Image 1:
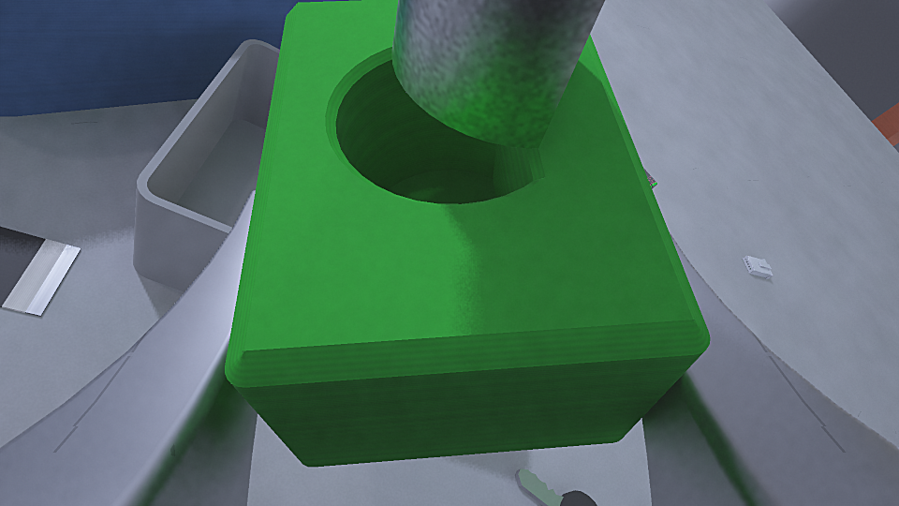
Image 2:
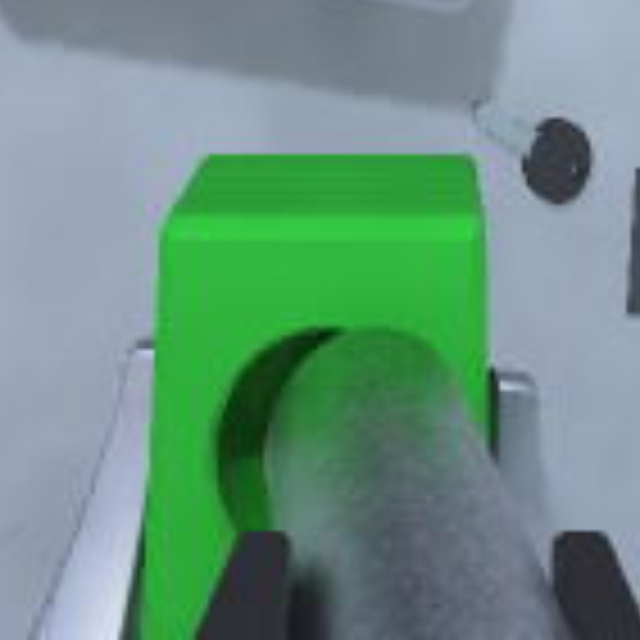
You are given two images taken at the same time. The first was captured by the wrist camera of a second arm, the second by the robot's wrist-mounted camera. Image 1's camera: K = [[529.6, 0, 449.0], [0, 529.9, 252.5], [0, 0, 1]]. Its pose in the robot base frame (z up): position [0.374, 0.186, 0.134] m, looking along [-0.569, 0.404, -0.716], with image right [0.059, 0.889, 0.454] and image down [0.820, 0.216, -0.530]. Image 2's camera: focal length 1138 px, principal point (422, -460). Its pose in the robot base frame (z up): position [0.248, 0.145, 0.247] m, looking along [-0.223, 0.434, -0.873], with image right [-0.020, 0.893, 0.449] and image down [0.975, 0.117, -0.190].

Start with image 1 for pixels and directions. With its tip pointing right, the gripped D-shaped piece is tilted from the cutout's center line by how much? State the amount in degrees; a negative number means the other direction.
-11
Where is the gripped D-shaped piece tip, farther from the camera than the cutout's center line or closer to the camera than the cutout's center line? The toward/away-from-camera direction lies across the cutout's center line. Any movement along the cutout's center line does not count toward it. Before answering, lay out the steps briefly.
Image 1: tip at (501, 70), cutout at (450, 109)
Image 2: tip at (368, 443), cutout at (321, 457)
Let g be the gap along the axis, d the offset away from image 1's camera, and s the offset to the right in image 1
s ≈ 5.4 mm
In image 1 it looks 4.3 mm out along the axis: 0.77 g + 0.64 d - 0.04 s = 4.3
In image 2 it looks -2.1 mm out along the axis: 0.44 g - 0.9 d - 0.01 s = -2.1
Solving: g = 2.8 mm, d = 3.7 mm
Answer: farther
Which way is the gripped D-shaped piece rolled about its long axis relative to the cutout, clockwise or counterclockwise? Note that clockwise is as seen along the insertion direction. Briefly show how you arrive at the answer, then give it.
Across its tip, its midline runs from (422, 39) to (581, 102)
Matched to the cutout, that would run from (416, 60) to (580, 80)
So it's rolled about 24° clockwise
Answer: clockwise
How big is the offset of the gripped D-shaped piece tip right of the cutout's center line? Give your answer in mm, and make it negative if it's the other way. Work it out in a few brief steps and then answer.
Tip at (501, 70), cutout at (450, 109)
Gap along the axis ≈ 2.8 mm
Pushed straight in, it lands at (499, 91)
Its miss has a component of 47.0 px right
Scale that way ≈ 8.68 px/mm
Offset = 47.0 / 8.68 = 5.4 mm
Answer: 5.4
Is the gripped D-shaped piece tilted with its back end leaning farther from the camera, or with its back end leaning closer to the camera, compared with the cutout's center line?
farther
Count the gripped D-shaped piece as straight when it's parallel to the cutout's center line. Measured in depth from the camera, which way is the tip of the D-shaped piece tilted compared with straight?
Toward the camera
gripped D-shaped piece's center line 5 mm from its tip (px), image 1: (514, 30)
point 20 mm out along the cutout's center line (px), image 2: (304, 564)
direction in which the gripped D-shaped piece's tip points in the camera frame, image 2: [-0.19, 0.22, 0.96]
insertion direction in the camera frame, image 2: [0.00, 0.23, 0.97]
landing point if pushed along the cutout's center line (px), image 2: (369, 430)
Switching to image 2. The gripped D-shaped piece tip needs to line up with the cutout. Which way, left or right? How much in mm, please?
left, 5.5 mm
